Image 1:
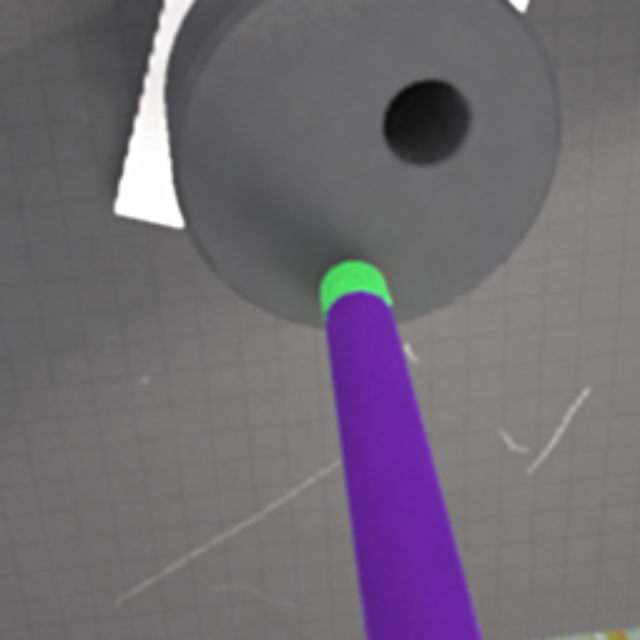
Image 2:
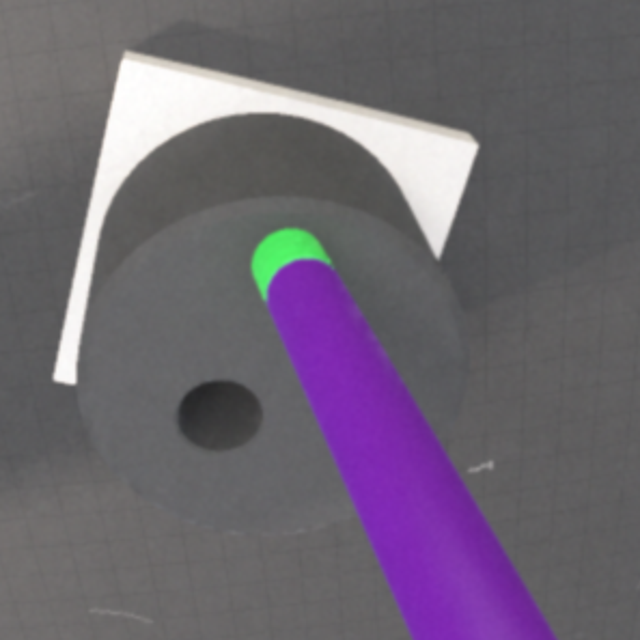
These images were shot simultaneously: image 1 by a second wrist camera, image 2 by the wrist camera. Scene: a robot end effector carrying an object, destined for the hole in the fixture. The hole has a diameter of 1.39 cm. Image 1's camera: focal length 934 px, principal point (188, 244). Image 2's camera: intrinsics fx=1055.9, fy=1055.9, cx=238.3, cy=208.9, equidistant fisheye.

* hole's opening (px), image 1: (427, 123)
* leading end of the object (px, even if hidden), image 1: (352, 288)
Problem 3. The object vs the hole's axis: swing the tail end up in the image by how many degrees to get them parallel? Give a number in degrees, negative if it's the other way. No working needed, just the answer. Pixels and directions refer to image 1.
1
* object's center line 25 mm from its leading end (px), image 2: (327, 337)
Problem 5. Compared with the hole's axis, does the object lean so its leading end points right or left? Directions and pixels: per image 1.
right
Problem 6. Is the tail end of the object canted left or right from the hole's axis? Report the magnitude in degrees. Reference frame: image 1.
7° left
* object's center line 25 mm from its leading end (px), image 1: (368, 365)
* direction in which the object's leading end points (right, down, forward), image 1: [0.07, -0.40, 0.91]
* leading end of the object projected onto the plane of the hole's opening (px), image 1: (351, 286)
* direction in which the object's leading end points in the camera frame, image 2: [-0.16, -0.35, 0.92]
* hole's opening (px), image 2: (220, 418)
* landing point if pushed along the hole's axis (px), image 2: (286, 258)
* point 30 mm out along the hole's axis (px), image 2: (227, 537)
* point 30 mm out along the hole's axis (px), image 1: (492, 184)
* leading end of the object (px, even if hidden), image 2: (287, 260)
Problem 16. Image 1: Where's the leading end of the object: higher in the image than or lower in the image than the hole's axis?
lower
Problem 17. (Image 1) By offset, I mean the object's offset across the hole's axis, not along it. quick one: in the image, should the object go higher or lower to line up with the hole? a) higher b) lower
a
